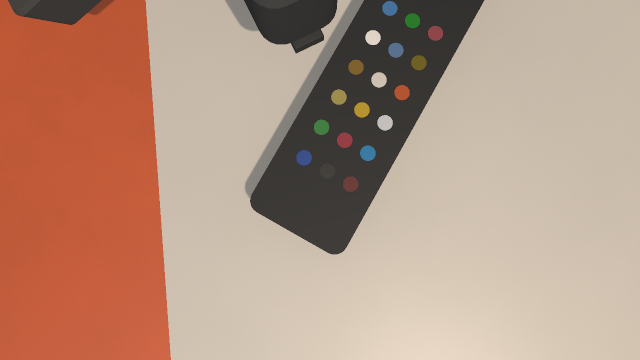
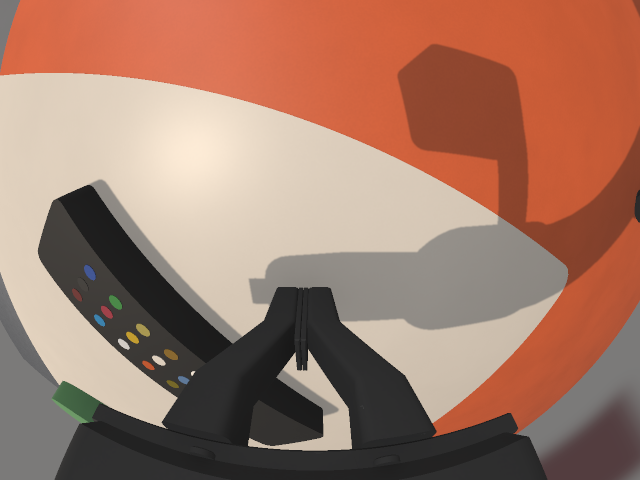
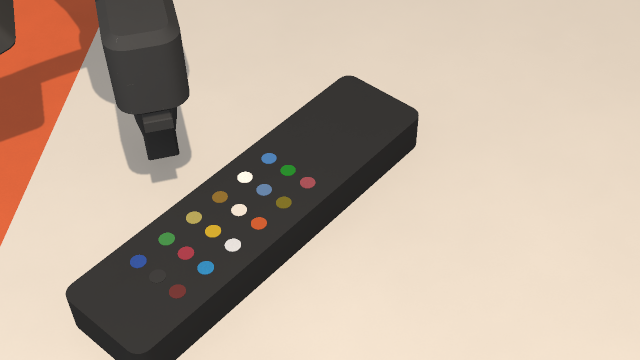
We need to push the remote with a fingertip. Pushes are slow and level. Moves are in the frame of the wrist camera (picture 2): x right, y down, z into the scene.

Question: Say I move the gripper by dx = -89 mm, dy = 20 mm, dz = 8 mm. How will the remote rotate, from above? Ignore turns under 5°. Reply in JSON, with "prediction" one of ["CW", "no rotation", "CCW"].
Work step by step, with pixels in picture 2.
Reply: The push goes from (304, 303) to (135, 325).
In picture 2, it goes mostly left.
The center of mass is at (184, 360). Projected to the push's height, it's at (188, 352).
The push's line passes above the center of mass.
Pushing left, above the center of mass, turns it counterclockwise.
Answer: {"prediction": "CCW"}
